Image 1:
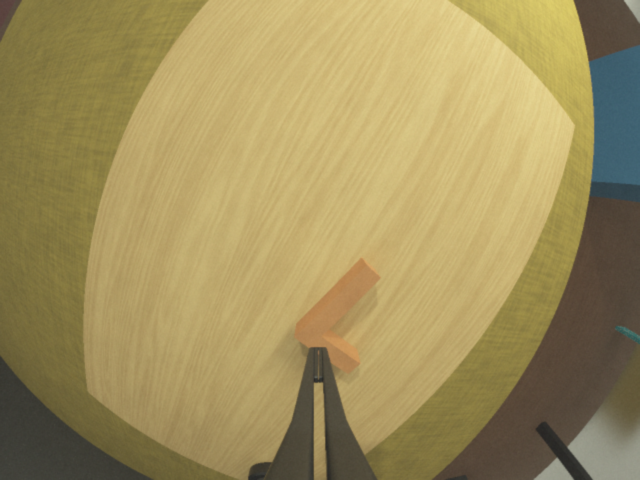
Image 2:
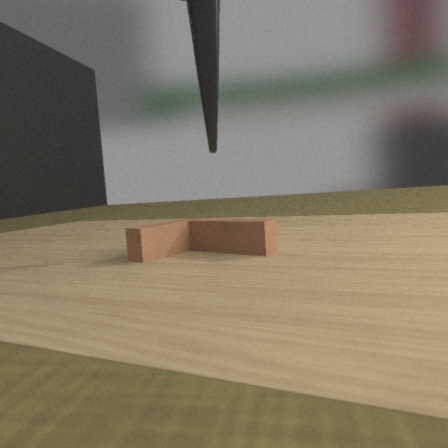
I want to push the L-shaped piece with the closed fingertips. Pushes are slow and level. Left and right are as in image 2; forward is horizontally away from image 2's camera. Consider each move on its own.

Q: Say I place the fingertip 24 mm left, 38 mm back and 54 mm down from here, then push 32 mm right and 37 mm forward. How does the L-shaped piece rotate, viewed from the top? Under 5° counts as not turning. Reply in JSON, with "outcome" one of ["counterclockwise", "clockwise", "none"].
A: {"outcome": "counterclockwise"}

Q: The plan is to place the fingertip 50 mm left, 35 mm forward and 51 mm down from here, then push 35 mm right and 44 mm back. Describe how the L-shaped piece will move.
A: It slides along with almost no turn.

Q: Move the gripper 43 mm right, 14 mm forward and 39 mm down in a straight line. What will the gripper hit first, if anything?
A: Nothing

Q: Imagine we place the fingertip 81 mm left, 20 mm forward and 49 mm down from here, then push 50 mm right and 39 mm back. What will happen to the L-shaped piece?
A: It slides, and turns counterclockwise by about 15° (seen from above).

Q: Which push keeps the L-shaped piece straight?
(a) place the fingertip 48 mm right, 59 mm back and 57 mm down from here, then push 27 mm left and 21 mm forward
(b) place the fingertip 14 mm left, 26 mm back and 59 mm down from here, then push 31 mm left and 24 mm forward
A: (a)

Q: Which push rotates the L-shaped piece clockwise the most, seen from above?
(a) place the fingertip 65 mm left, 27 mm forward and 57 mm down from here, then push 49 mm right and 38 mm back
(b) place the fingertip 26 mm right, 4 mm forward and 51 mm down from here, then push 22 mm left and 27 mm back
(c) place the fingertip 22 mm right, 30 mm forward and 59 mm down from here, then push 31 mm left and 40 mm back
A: (b)

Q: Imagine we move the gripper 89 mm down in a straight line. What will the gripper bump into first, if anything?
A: The L-shaped piece

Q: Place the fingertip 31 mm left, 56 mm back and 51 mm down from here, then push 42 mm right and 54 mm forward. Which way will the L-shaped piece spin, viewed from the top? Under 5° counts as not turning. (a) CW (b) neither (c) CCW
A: c

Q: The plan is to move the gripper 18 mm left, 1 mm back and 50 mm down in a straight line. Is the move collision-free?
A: No

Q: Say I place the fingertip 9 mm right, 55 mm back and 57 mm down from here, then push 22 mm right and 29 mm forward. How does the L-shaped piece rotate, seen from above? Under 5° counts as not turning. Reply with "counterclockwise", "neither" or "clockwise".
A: counterclockwise

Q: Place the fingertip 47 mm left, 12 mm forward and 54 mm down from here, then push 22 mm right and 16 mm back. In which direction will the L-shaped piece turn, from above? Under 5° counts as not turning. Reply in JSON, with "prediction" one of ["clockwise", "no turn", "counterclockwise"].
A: {"prediction": "no turn"}

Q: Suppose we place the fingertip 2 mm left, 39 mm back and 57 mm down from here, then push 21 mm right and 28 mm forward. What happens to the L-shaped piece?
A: It slides, and turns counterclockwise by about 30° (seen from above).

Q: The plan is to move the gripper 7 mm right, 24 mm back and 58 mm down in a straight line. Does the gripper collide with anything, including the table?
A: Yes
